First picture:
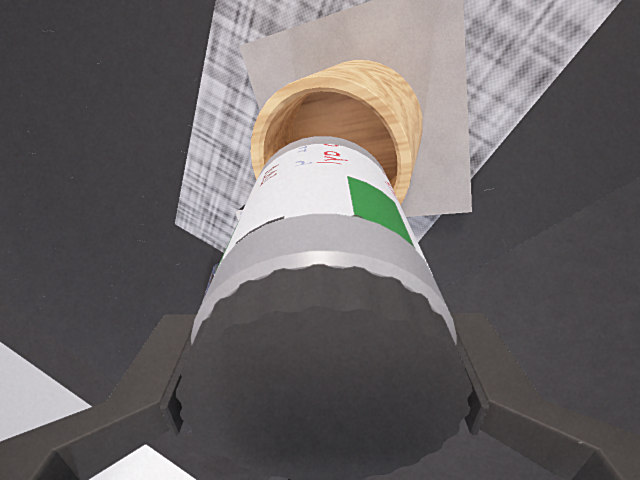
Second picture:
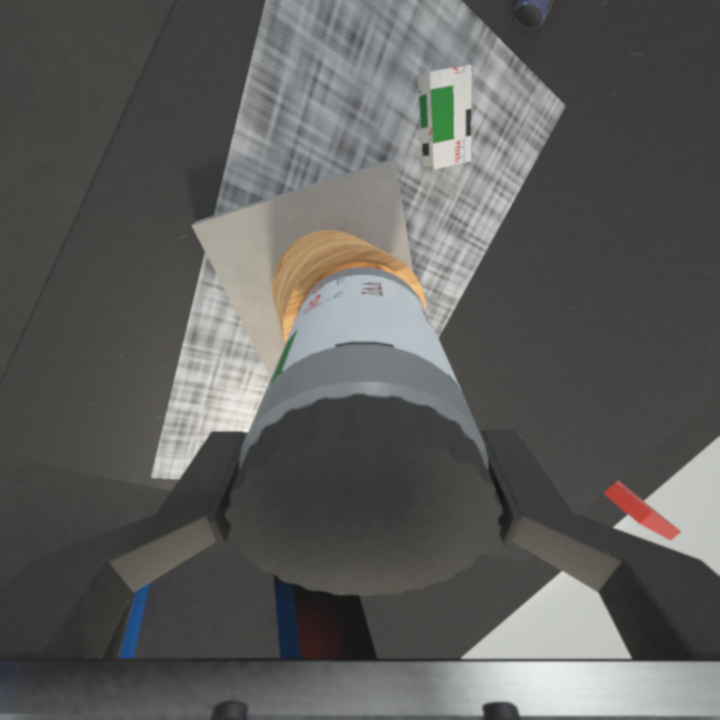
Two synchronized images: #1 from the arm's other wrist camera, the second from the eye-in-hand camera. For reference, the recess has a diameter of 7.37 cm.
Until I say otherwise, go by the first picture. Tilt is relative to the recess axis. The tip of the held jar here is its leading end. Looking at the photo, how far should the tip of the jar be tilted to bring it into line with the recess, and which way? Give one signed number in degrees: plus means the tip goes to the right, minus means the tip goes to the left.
18.2°
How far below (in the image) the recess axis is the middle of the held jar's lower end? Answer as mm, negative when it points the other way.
+8.8
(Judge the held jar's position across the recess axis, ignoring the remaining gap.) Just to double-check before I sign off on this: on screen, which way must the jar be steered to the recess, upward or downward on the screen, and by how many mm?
Upward, 8.8 mm
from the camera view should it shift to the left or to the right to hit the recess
to the left
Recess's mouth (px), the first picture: (325, 167)
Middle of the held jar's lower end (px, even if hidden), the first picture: (322, 203)
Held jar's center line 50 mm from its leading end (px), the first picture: (322, 264)
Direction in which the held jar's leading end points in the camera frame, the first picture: [0.00, -0.52, 0.85]
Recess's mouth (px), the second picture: (359, 327)
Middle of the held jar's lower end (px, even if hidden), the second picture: (362, 330)
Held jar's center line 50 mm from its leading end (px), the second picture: (362, 389)
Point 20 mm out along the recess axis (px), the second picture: (371, 341)
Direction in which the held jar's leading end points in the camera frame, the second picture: [0.00, -0.52, 0.85]
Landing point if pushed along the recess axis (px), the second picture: (349, 314)
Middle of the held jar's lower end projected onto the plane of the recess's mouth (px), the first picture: (335, 184)
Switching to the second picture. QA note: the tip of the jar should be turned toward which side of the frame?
Left
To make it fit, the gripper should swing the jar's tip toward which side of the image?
Left
